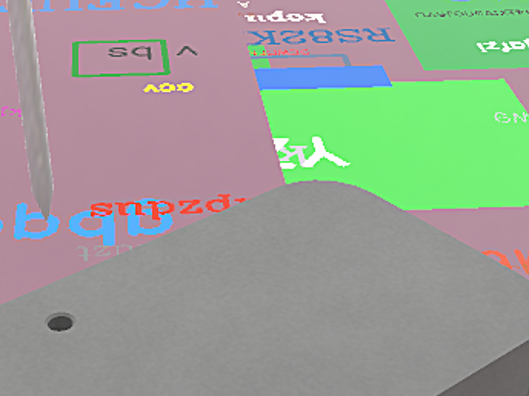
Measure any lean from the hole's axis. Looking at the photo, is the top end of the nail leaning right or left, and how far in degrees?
Left, 3°
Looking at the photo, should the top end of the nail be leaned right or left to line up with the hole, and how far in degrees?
Right, 3°
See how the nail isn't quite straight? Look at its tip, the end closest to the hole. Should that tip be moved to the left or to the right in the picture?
Left
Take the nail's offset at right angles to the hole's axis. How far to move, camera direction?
4.7 mm away from the camera.
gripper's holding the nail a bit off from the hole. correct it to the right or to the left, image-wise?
to the right
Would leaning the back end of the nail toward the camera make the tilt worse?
No
